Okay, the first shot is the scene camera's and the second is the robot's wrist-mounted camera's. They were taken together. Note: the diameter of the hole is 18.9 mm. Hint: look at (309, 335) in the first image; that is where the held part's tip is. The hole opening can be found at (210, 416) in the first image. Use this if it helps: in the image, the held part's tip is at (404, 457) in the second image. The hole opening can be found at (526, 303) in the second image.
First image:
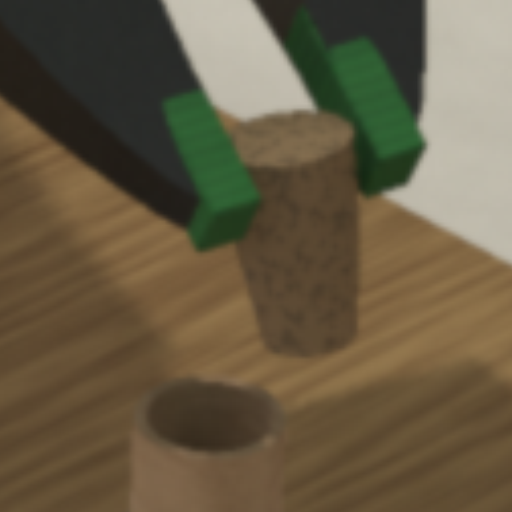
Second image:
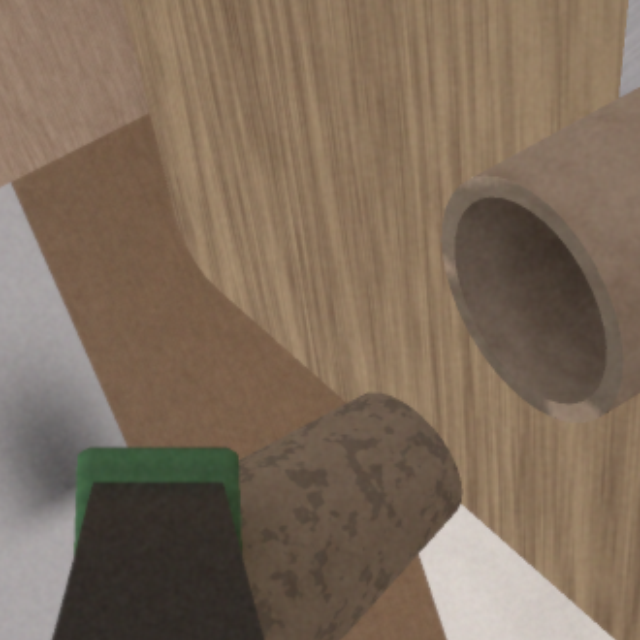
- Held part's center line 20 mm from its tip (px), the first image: (294, 213)
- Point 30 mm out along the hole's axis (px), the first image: (217, 242)
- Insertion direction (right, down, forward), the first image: [-0.01, 0.87, 0.50]
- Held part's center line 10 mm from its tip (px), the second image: (327, 516)
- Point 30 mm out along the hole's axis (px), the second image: (223, 476)
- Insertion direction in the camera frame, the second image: [0.85, -0.49, 0.18]
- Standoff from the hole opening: 10.1 mm
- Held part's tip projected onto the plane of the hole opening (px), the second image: (491, 405)
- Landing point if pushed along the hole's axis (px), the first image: (306, 393)

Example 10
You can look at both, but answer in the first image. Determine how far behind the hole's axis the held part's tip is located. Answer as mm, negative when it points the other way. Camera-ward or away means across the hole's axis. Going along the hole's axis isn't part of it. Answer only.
7.6

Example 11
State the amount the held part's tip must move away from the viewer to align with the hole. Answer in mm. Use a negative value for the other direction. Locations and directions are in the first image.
-7.6

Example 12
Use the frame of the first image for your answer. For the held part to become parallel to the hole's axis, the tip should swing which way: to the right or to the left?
Left

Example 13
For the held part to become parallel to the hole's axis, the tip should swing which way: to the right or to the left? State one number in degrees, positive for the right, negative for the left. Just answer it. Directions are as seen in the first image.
-9

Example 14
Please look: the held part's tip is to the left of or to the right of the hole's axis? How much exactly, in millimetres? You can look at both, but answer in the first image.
Right, 14.1 mm

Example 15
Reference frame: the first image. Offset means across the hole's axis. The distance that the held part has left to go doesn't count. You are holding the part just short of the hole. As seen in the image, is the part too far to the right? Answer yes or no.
Yes

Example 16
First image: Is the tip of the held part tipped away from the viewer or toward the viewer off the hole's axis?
Toward
